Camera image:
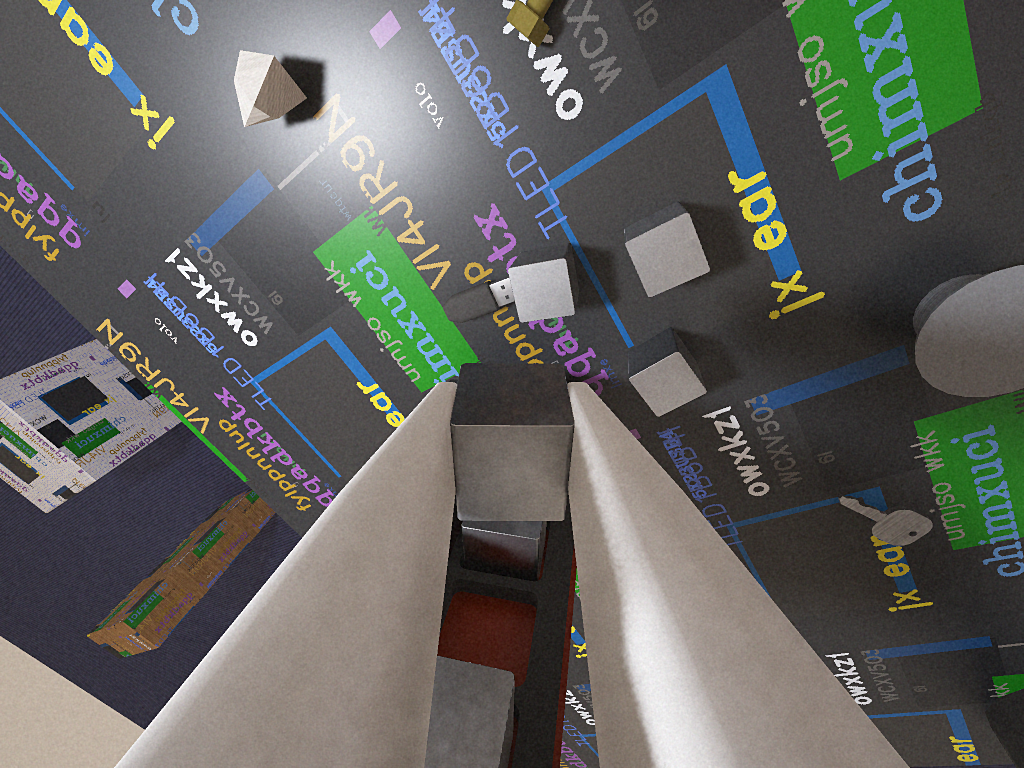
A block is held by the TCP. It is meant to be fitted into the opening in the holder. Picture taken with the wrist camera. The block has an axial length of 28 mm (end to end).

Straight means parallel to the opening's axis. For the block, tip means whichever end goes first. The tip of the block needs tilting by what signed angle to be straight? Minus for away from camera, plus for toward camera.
+2°
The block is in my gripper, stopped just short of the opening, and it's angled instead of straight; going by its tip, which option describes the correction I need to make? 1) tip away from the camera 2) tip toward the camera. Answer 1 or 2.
2
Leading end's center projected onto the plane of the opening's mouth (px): (509, 601)
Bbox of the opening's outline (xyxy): [422, 577, 539, 689]
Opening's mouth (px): (485, 627)
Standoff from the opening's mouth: 50 mm
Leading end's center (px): (511, 482)
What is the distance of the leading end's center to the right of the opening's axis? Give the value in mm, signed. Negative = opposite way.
8
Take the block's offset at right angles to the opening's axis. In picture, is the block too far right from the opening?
Yes
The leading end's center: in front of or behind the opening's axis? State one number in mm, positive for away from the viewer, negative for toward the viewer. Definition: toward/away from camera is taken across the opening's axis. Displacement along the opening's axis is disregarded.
8
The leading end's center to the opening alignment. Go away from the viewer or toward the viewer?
Toward
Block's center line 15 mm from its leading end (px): (511, 436)
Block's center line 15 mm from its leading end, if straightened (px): (512, 435)
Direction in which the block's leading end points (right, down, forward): [-0.01, 0.85, 0.53]
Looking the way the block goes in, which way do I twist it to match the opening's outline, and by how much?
Clockwise, 11°
